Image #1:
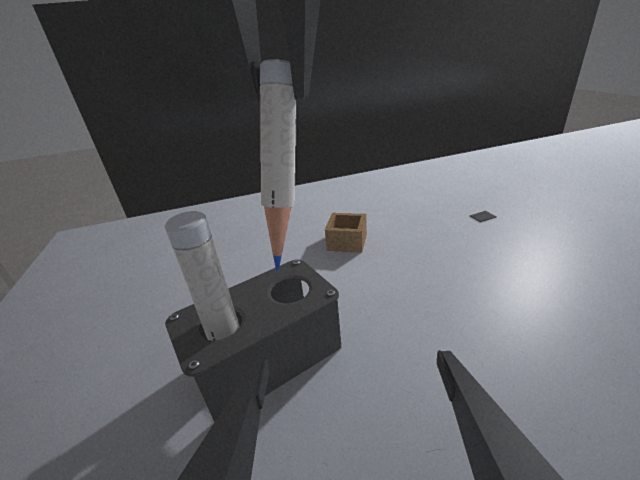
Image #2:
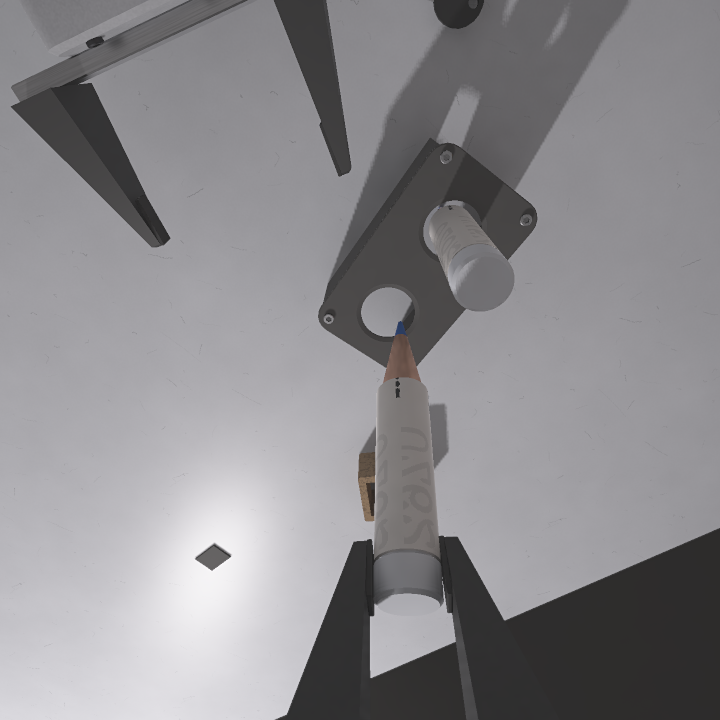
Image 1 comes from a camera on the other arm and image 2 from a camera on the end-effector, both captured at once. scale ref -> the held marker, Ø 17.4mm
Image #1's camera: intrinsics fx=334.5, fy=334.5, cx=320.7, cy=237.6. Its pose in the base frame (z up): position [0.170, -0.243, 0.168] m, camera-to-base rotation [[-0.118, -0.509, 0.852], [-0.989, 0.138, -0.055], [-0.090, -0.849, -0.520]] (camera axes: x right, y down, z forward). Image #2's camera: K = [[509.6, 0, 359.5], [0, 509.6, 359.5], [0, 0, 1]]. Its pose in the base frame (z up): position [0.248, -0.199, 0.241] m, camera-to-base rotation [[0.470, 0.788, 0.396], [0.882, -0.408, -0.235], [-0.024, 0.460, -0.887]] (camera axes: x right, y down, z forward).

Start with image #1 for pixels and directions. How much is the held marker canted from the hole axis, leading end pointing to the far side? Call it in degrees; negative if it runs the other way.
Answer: -15
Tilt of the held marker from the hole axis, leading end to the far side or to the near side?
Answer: Near side
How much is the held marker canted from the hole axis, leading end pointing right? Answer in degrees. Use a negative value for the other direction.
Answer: -10
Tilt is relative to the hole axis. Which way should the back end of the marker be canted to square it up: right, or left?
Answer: It should be canted left.
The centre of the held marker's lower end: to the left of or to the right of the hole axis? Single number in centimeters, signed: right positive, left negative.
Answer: -0.48
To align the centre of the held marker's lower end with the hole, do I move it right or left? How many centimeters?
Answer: Right, 0.48 cm
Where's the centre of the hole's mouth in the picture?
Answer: [289, 289]
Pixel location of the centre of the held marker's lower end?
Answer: [277, 270]
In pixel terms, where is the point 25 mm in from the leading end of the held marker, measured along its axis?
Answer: [277, 226]
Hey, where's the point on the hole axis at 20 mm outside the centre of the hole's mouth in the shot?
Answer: [284, 261]
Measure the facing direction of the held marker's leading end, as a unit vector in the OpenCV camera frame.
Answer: [-0.04, 0.97, 0.26]
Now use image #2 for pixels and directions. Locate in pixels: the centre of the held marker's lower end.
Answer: [400, 322]
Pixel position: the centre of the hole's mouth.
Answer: [388, 313]
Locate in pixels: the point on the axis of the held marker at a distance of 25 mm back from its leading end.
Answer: [401, 369]
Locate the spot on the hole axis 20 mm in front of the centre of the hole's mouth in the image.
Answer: [389, 333]
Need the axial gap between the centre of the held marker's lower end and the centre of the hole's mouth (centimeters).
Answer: 1.46 cm
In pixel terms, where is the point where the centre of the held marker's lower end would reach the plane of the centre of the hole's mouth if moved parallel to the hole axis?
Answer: [398, 308]
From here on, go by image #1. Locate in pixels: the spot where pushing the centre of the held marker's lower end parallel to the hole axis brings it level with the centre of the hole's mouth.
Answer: [281, 290]
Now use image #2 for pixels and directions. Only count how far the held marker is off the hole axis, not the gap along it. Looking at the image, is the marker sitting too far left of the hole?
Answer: No
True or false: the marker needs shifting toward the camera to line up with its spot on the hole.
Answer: False
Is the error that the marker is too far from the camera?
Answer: No
